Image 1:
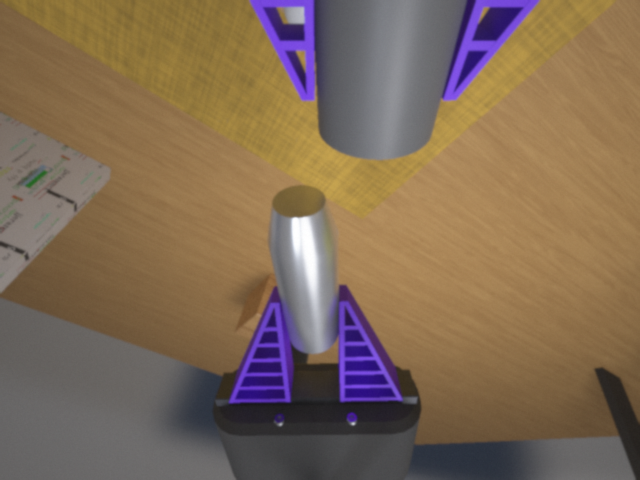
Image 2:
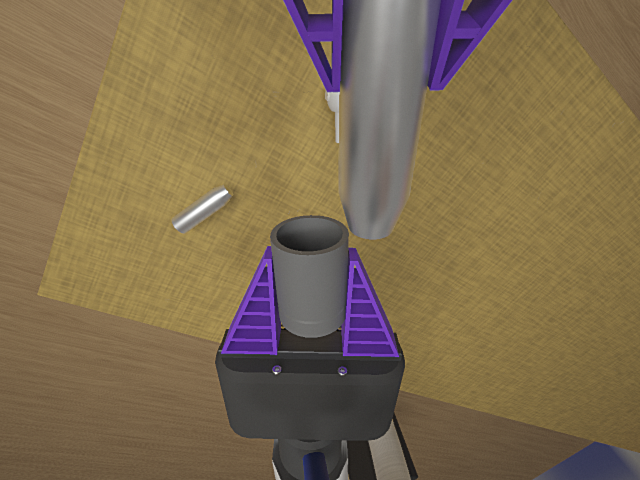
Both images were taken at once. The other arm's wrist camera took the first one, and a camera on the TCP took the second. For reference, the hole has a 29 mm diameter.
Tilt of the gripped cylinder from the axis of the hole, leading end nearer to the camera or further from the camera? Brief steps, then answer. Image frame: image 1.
Leading end at (298, 200)
50 mm back along its center line: (309, 297)
If it were straight, that would be at (309, 288)
The difference has a component of 9.4 px nearer to the camera
At about 2.09 px/mm, that's 9.4 / 2.09 = 4.5 mm
Its back end leans asin(4.5 / 50) = 5° that way, so its leading end points further from the camera
Final answer: further
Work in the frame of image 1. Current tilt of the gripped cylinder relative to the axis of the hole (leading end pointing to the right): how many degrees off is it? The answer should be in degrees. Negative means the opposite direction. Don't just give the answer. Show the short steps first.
Leading end at (298, 200)
50 mm back along its center line: (309, 297)
If it were straight, that would be at (309, 288)
The difference has a component of 1.3 px to the right
At about 2.39 px/mm, that's 1.3 / 2.39 = 0.5 mm
Its back end leans asin(0.5 / 50) = 1° that way, so its leading end points to the left
Final answer: -1
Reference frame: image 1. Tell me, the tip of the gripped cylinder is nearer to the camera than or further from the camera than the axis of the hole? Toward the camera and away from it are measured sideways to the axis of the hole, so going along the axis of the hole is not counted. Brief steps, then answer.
Image 1: leading end at (298, 200), hole at (374, 126)
Image 2: leading end at (370, 226), hole at (309, 233)
Let g be the gap along the axis, d the offset away from image 1's camera, and s the offset to the right in image 1
s ≈ -22.7 mm
In image 1 it looks 22.3 mm out along the axis: 0.87 g - 0.5 d - 0.06 s = 22.3
In image 2 it looks 1.7 mm out along the axis: 0.86 g + 0.5 d + 0.01 s = 1.7
Solving: g = 13.2 mm, d = -18.9 mm
Final answer: nearer
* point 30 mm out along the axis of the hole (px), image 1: (366, 198)
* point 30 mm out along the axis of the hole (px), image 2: (306, 166)
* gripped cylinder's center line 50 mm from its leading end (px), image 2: (383, 73)
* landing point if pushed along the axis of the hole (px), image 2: (368, 256)
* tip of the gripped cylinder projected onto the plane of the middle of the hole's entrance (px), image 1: (294, 164)
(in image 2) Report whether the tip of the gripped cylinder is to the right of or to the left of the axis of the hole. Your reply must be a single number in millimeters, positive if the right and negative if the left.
+24.3
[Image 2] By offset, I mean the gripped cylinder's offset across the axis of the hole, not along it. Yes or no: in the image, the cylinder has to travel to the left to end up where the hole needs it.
Yes
